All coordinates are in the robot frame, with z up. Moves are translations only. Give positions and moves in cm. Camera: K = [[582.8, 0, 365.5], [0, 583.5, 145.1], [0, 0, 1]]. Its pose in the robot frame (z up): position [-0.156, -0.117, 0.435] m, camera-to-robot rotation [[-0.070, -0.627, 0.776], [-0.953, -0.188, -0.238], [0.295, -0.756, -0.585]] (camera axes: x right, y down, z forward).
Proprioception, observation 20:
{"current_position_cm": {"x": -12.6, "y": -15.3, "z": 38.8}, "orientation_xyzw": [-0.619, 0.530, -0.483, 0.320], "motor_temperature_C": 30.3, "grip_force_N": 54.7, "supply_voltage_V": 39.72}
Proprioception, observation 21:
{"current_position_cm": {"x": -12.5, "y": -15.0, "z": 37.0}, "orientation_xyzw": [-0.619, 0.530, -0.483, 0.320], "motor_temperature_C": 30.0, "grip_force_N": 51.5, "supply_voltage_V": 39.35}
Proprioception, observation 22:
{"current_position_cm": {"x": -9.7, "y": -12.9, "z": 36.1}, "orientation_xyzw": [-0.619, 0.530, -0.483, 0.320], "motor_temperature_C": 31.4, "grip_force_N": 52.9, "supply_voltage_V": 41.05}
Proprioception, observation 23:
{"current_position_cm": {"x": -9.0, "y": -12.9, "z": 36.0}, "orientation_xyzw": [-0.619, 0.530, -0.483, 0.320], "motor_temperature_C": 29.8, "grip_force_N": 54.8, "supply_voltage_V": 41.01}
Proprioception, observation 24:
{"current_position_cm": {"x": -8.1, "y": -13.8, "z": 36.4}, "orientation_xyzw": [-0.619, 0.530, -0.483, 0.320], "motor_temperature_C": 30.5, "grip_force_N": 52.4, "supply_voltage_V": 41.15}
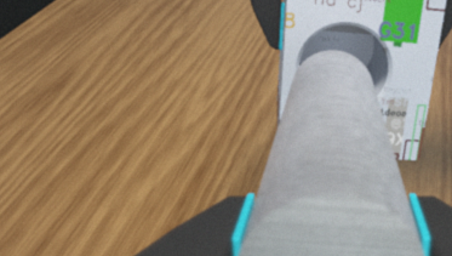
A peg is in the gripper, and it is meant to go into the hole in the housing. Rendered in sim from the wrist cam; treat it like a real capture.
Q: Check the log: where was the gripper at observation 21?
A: {"x": -12.5, "y": -15.0, "z": 37.0}
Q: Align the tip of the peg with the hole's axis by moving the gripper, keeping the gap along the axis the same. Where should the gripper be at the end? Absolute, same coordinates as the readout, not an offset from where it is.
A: {"x": -8.0, "y": -14.2, "z": 36.9}
